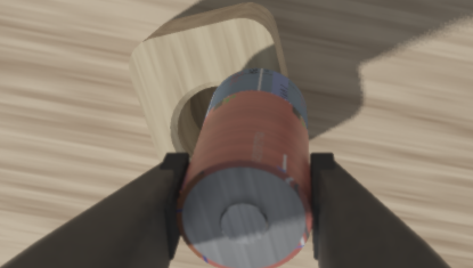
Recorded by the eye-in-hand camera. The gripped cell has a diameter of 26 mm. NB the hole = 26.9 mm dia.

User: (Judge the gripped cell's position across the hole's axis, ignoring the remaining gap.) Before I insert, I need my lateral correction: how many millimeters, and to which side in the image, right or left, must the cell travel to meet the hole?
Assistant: 8.4 mm, left

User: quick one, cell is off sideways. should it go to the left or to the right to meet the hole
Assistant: to the left

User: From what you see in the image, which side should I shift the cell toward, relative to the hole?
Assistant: The left

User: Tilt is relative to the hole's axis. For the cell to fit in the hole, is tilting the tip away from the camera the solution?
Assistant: Yes

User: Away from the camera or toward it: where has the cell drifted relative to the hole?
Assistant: Toward it

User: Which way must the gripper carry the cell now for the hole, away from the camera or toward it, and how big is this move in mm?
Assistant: Away from the camera, 11.0 mm.

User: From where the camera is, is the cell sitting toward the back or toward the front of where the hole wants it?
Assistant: front
